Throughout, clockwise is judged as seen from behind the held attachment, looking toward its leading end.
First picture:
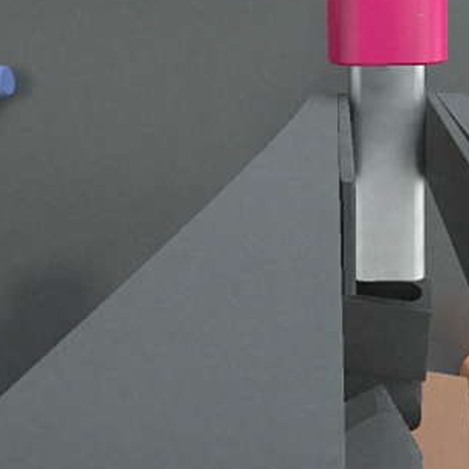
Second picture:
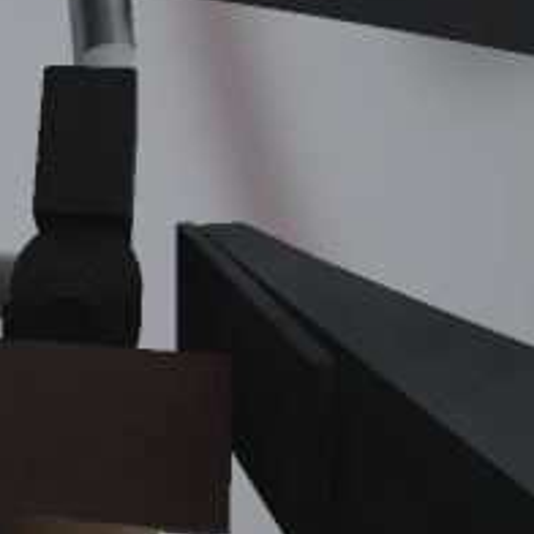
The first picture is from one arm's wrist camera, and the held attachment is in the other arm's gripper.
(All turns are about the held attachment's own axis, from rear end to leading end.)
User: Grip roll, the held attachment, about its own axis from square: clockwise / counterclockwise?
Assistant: counterclockwise

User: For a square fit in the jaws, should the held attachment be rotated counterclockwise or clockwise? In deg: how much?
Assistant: clockwise, 9°
